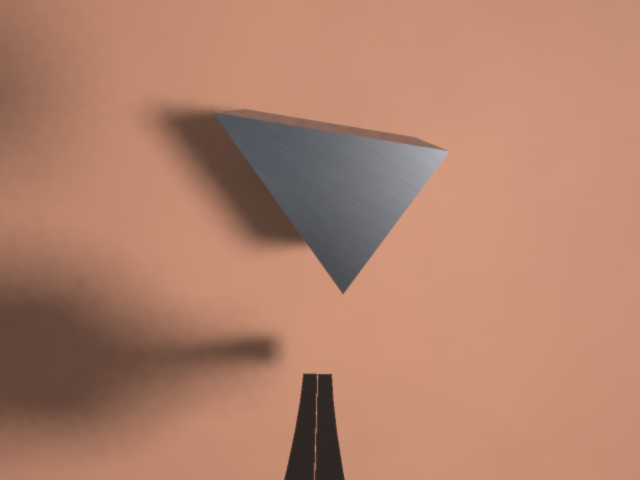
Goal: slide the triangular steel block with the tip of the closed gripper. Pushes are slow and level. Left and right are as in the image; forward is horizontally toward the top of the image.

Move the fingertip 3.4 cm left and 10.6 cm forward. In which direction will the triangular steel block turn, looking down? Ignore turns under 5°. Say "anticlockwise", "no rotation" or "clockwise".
no rotation

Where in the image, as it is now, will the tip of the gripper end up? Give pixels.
(180, 38)

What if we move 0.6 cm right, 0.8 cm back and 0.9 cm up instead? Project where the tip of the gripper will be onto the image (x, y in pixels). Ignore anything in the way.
(334, 426)

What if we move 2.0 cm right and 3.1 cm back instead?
(373, 457)

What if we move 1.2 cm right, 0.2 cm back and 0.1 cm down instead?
(351, 389)
